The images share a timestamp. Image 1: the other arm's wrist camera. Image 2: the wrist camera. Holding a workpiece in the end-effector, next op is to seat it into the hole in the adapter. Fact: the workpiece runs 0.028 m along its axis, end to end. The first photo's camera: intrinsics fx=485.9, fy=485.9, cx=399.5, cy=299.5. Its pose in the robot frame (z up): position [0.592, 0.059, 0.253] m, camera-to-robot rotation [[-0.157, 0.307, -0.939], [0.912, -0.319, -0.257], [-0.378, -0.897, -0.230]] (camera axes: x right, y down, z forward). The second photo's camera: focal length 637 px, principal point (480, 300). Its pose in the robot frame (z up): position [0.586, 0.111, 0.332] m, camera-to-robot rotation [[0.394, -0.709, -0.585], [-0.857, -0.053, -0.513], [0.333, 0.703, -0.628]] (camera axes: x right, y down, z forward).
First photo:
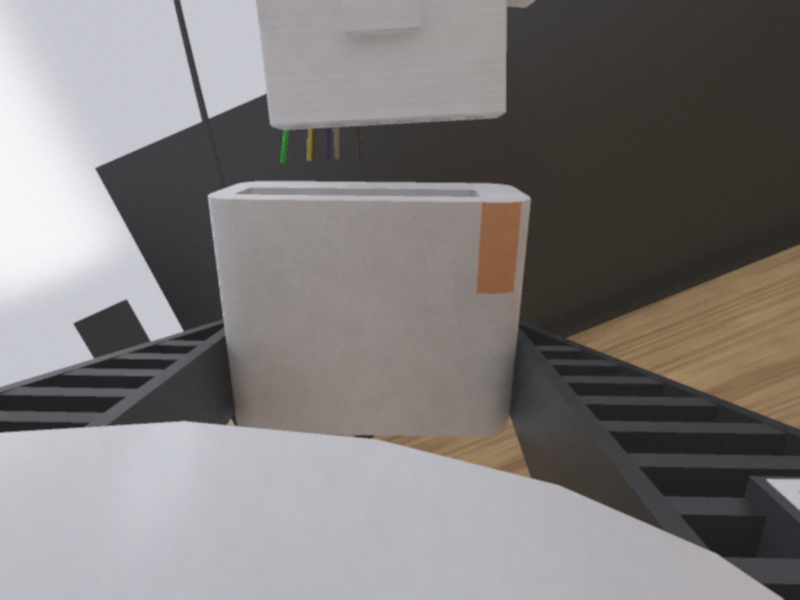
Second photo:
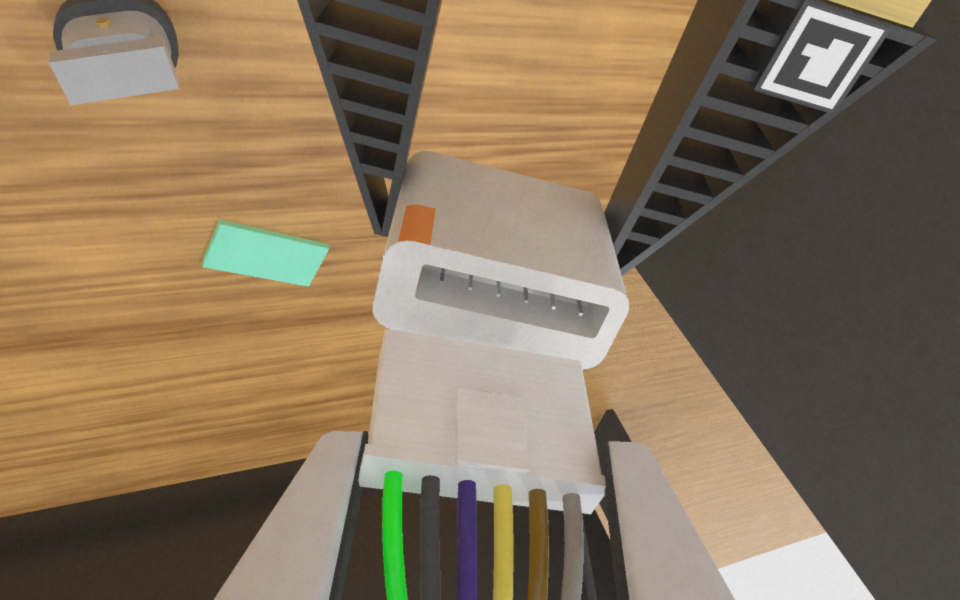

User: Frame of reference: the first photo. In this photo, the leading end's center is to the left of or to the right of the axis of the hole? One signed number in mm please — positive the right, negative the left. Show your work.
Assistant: Leading end at (388, 122), hole at (359, 191)
Gap along the axis ≈ 11.0 mm
Pushed straight in, it lands at (388, 186)
Its miss has a component of 28.9 px to the right
Scale that way ≈ 5.77 px/mm
Offset = 28.9 / 5.77 = 5.0 mm
So: 5.0

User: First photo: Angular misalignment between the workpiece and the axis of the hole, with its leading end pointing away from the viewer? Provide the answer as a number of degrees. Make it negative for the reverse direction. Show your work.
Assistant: If it were straight, the workpiece would be seen about 90° from end-on
It's seen about 95° from end-on
Its tail end leans 95 - 90 = 5° away from the viewer, so its leading end points toward the viewer
So: -5

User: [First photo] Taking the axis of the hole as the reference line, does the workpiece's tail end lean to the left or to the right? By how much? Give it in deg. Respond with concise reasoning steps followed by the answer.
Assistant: Leading end at (388, 122)
10 mm back along its center line: (384, 58)
If it were straight, that would be at (388, 57)
The difference has a component of 3.4 px to the left
At about 6.02 px/mm, that's 3.4 / 6.02 = 0.6 mm
Its tail end leans asin(0.6 / 10) = 3° that way, so its leading end points to the right
So: left, 3°

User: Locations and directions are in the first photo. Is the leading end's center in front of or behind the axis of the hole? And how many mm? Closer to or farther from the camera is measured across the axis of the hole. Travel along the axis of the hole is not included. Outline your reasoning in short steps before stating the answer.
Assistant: The first photo: leading end at (388, 122), hole at (359, 191)
The second photo: leading end at (481, 358), hole at (512, 302)
Let g be the gap along the axis, d the offset away from the first photo's camera, and s the offset to the right in the first photo
s ≈ 5.0 mm
In the first photo it looks 11.7 mm out along the axis: 0.99 g + 0.13 d = 11.7
In the second photo it looks 10.7 mm out along the axis: 0.6 g + 0.77 d - 0.2 s = 10.7
Solving: g = 10.9 mm, d = 6.7 mm
So: behind, 6.7 mm

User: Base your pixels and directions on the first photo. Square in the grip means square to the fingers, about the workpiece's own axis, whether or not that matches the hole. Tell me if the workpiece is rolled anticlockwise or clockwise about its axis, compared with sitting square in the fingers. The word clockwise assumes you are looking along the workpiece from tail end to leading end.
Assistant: clockwise

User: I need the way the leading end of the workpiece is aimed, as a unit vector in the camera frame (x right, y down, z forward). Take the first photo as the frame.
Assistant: [0.05, 0.96, 0.27]

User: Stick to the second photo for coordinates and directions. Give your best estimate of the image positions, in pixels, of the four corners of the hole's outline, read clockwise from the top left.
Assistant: (422, 263), (611, 307), (595, 339), (413, 298)

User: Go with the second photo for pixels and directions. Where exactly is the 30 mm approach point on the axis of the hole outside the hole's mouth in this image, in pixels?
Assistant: (516, 411)

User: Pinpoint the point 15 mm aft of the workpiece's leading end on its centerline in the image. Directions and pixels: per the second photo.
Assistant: (483, 421)

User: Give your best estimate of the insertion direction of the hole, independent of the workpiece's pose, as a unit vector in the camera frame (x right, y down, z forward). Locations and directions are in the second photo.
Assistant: [0.02, -0.60, 0.80]

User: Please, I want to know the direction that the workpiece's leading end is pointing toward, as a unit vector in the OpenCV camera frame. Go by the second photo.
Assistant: [-0.02, -0.67, 0.74]

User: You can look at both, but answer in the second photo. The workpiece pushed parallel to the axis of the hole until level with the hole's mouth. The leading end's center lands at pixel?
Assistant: (482, 323)
